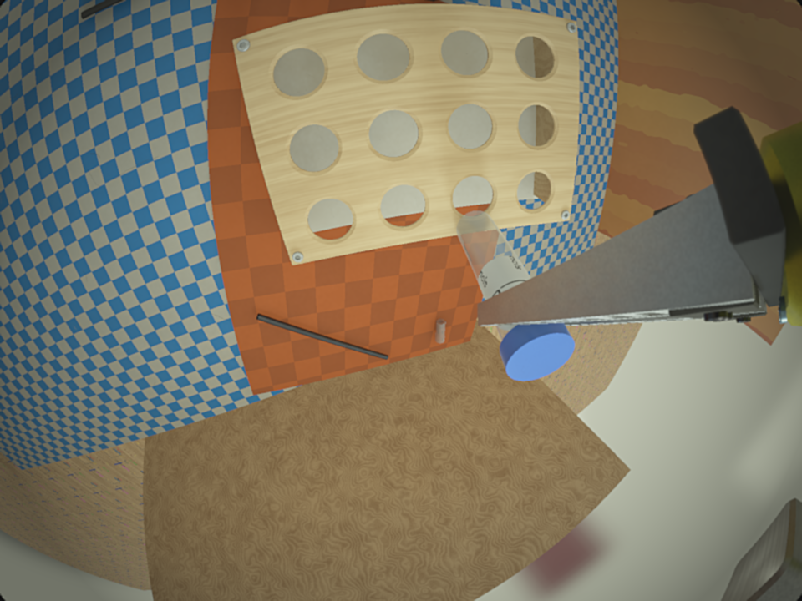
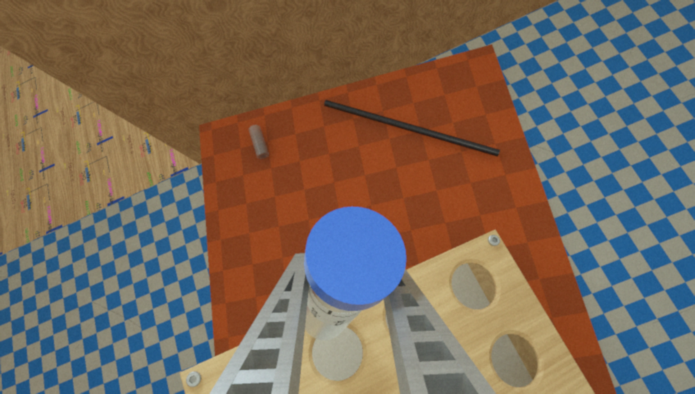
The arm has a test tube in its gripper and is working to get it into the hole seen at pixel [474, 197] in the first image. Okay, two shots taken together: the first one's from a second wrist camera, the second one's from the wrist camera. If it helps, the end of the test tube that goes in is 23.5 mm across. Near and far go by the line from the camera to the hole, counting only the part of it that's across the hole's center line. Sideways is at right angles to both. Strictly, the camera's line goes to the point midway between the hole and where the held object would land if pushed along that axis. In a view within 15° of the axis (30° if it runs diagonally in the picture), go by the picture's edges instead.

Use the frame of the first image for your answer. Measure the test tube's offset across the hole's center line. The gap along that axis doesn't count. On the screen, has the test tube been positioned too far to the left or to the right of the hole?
It has been positioned too far to the left.
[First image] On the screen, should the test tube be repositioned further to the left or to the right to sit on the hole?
It should be repositioned further to the right.
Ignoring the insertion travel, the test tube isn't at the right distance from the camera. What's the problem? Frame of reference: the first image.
It's too far from the camera.
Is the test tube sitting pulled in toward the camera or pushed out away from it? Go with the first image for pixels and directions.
Pushed out away from the camera, 14.1 mm.
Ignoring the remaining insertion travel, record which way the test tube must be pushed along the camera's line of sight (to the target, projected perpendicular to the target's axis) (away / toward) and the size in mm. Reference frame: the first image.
Toward, 14.1 mm
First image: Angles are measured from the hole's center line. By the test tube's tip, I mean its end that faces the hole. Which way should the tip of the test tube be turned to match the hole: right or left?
Left
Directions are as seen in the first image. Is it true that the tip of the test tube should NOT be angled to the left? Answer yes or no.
no
